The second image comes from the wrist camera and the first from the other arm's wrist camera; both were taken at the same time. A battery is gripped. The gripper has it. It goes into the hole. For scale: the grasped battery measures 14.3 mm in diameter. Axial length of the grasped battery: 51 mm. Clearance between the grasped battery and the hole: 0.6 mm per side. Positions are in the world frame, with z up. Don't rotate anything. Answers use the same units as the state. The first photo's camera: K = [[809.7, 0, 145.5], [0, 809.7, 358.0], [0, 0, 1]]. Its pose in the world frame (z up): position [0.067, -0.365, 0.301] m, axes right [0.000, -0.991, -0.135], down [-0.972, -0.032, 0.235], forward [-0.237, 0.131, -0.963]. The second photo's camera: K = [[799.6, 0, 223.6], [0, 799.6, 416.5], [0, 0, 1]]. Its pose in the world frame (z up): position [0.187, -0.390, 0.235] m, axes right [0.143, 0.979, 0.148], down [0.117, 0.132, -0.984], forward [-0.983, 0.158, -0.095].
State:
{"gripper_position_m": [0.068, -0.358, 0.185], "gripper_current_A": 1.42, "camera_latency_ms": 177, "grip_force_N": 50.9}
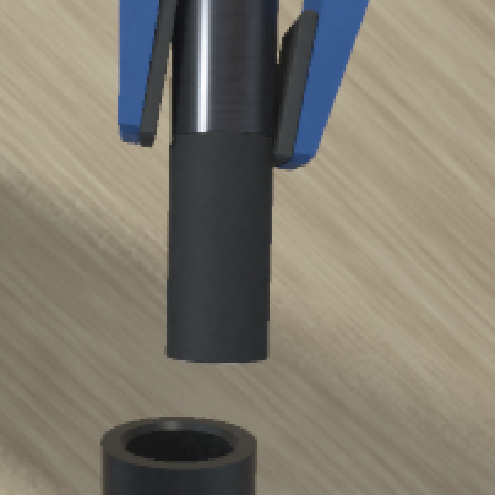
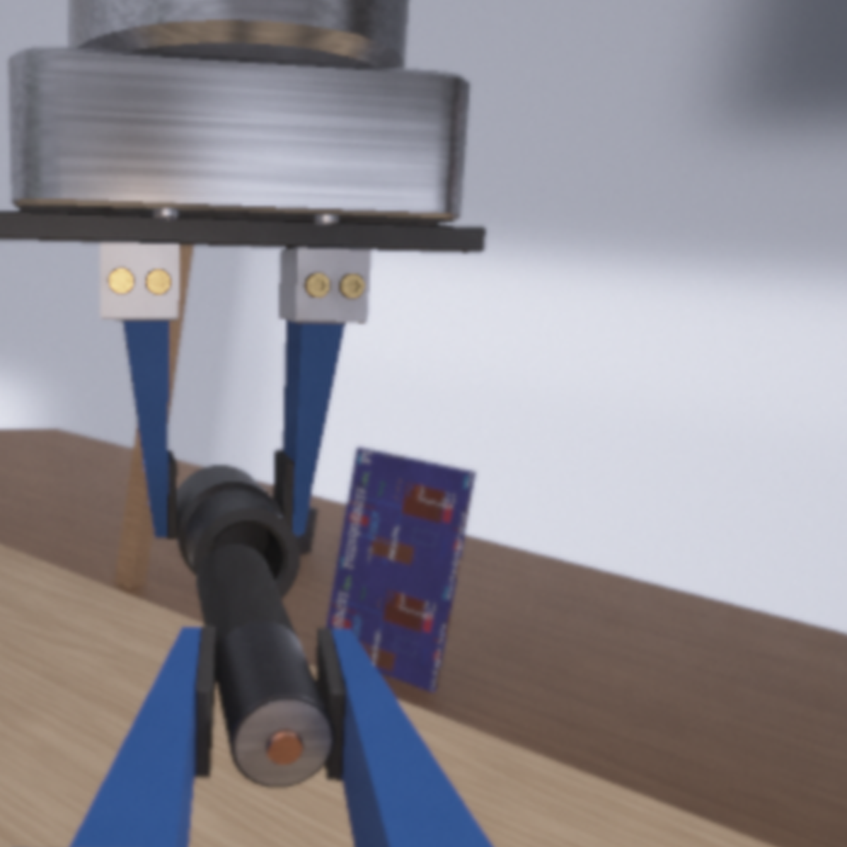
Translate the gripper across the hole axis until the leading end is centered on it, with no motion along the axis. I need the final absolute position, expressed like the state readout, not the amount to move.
[0.068, -0.353, 0.185]
